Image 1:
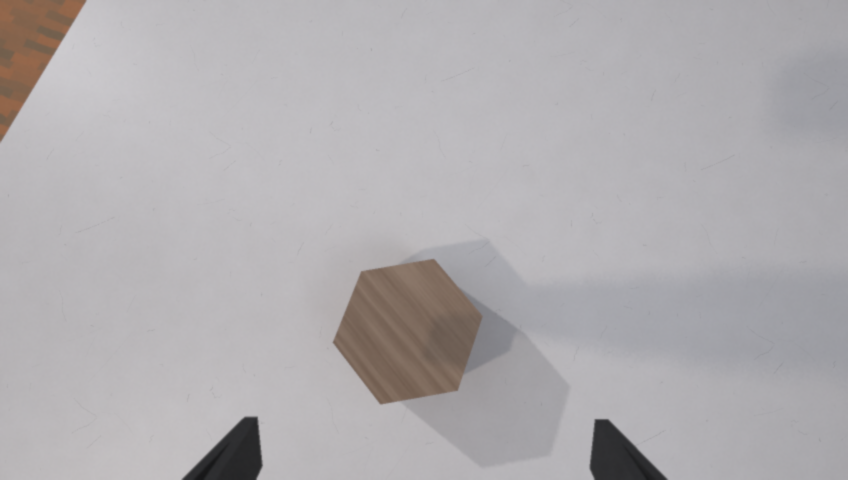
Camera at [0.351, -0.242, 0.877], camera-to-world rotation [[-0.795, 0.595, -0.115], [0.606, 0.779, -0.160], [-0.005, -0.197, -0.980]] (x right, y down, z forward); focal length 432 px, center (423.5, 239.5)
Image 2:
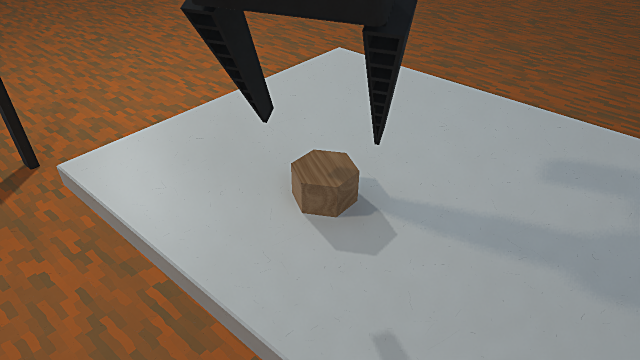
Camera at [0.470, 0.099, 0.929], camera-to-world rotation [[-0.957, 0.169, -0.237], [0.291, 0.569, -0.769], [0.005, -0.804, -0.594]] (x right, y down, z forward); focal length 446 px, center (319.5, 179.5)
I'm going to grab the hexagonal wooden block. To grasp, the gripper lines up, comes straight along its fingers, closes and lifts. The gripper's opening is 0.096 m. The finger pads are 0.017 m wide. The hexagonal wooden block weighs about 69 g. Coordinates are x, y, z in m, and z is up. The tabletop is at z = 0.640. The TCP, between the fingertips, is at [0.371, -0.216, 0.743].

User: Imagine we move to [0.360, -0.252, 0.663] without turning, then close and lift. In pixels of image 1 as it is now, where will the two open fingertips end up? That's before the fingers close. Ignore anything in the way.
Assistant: [299, 320] and [496, 321]

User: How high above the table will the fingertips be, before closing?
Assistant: 0.023 m

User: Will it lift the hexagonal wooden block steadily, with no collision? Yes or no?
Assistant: Yes
